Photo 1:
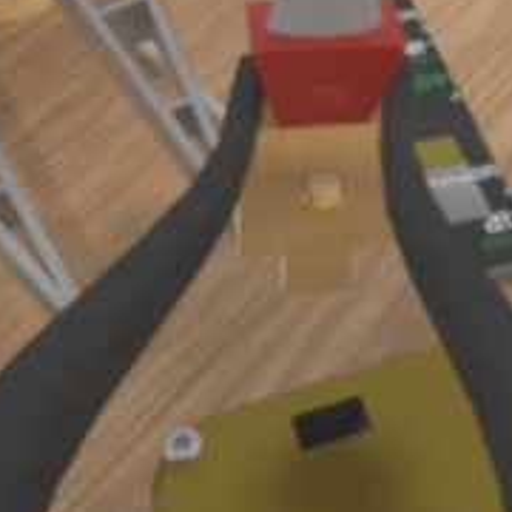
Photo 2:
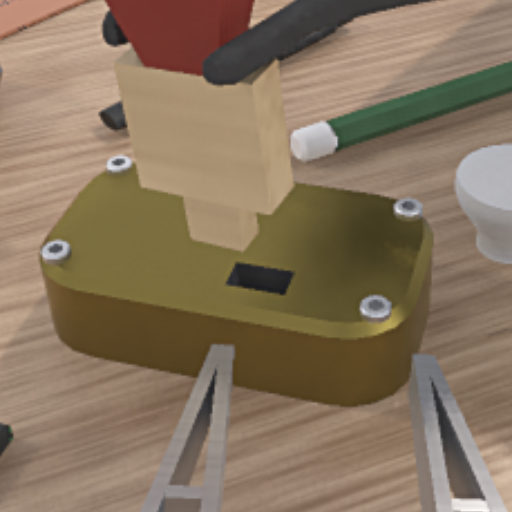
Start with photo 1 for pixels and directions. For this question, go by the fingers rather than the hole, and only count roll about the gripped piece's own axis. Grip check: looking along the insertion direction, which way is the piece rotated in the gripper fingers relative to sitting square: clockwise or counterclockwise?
Counterclockwise
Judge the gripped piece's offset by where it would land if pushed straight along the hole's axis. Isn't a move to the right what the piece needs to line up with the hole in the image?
Yes
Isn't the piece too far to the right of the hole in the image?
No
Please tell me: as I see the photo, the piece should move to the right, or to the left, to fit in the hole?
To the right
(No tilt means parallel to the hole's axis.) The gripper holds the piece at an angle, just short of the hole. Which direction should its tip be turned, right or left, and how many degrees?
Right, 4 degrees
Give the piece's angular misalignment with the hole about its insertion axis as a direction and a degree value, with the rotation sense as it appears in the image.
clockwise 10 deg
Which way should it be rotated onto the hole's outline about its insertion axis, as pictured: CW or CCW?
CCW
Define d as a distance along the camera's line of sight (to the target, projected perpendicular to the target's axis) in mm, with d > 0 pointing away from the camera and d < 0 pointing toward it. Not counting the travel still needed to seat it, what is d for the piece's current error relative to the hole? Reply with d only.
10.2
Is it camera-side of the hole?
No.
